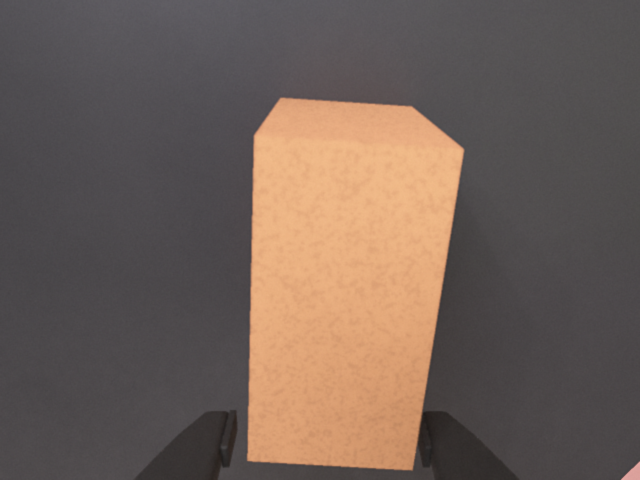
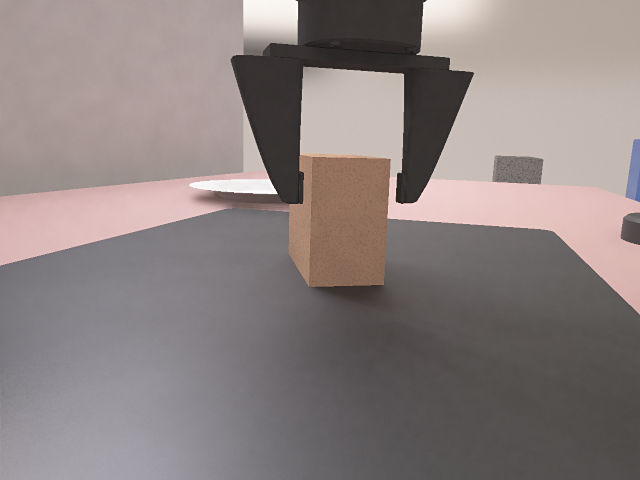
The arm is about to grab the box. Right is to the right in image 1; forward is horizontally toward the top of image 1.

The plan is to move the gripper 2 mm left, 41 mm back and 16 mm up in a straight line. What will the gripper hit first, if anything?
Nothing
